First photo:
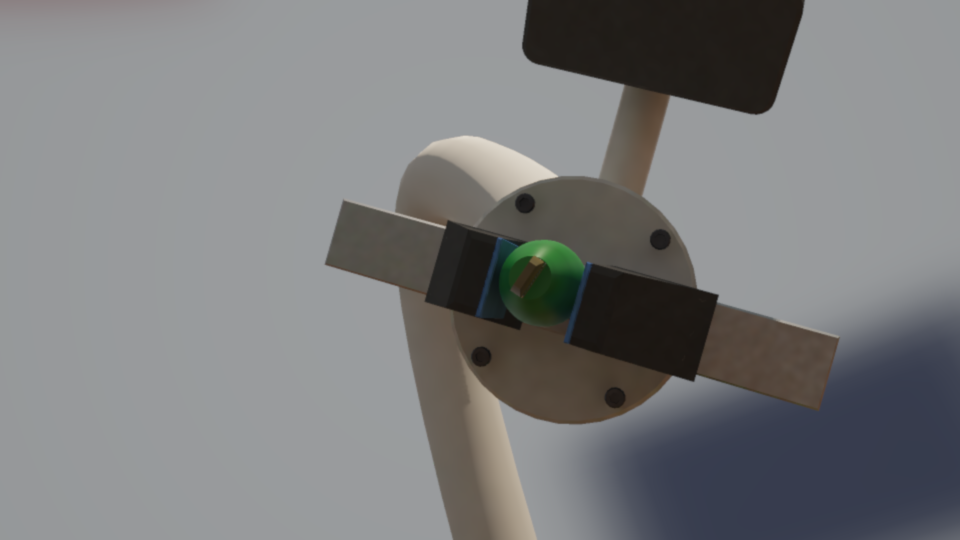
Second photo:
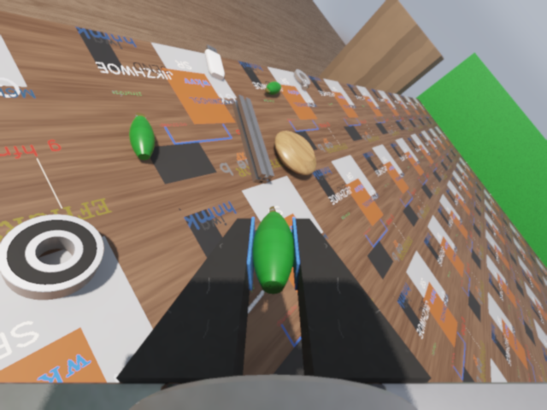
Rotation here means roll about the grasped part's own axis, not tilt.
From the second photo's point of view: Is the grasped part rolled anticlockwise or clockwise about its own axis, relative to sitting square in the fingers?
anticlockwise
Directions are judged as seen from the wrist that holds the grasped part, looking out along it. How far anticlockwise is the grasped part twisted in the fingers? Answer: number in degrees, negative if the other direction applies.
18.5
